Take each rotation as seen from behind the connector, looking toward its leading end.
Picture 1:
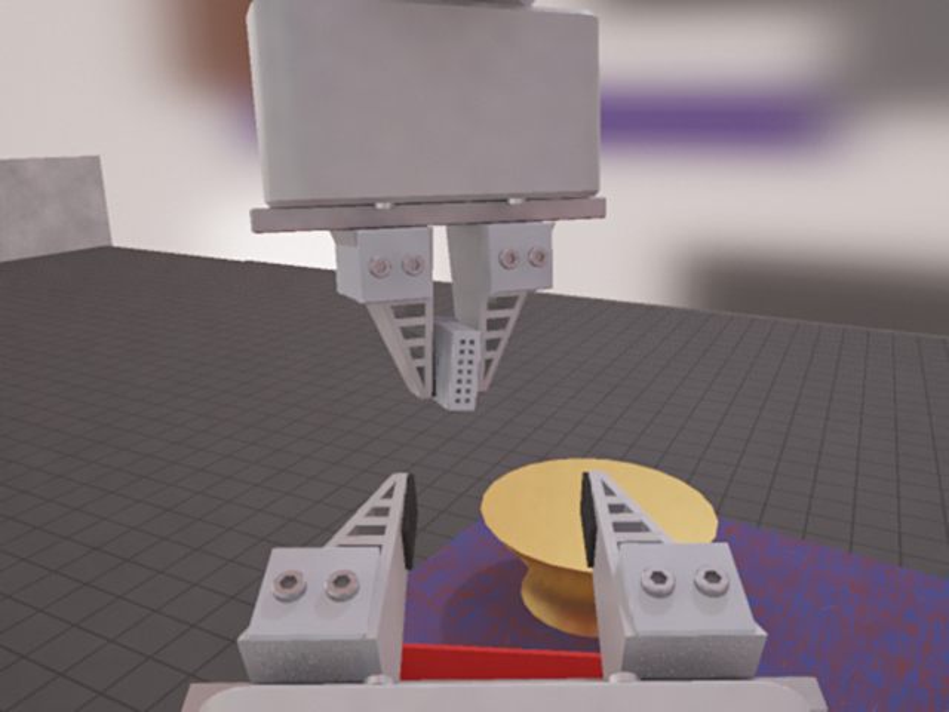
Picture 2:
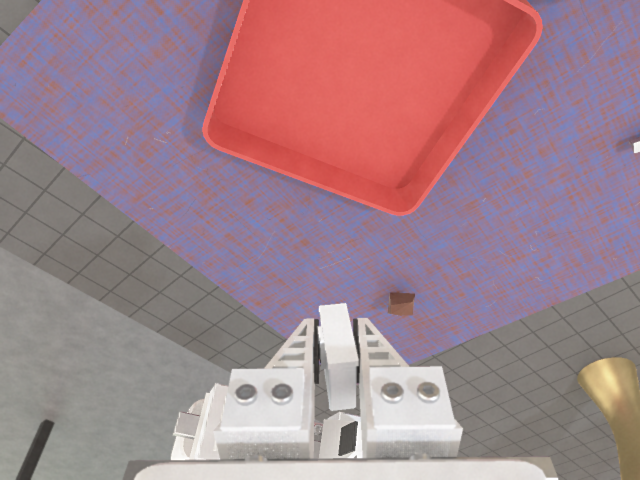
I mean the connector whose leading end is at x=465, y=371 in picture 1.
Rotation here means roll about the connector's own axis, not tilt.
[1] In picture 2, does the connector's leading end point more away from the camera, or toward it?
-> Away

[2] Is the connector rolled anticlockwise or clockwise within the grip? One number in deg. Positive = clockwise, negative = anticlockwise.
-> -7

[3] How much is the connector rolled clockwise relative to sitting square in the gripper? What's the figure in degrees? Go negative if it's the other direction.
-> -7
